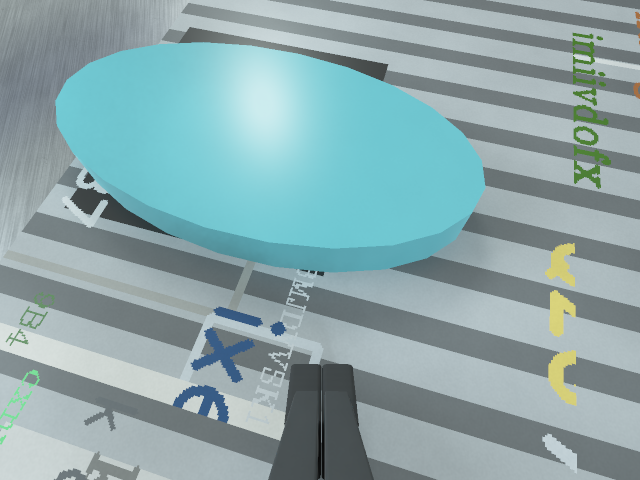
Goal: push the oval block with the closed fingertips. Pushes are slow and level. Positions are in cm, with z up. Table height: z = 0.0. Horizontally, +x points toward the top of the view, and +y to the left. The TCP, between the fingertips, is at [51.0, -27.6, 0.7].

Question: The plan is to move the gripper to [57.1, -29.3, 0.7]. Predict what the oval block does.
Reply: It slides, and turns counterclockwise by about 15° (seen from above).
